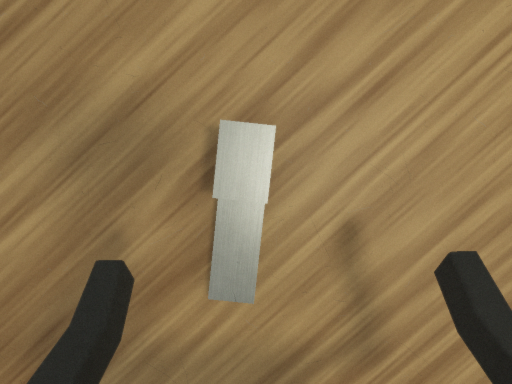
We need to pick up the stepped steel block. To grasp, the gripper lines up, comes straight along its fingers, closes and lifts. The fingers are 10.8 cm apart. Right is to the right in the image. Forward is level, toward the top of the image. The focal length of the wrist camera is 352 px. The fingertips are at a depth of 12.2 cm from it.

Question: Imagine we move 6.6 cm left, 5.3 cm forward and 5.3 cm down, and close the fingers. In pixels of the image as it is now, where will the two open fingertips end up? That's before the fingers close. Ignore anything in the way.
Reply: (29, 131) and (252, 125)

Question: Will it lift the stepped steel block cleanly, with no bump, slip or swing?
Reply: No.

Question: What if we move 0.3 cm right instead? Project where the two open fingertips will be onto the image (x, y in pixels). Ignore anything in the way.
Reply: (137, 270) and (448, 262)

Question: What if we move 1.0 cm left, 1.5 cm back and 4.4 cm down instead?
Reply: (142, 274) and (369, 268)

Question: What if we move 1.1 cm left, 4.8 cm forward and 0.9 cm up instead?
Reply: (79, 129) and (425, 120)

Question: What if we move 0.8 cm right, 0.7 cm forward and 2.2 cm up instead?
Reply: (129, 268) and (511, 259)
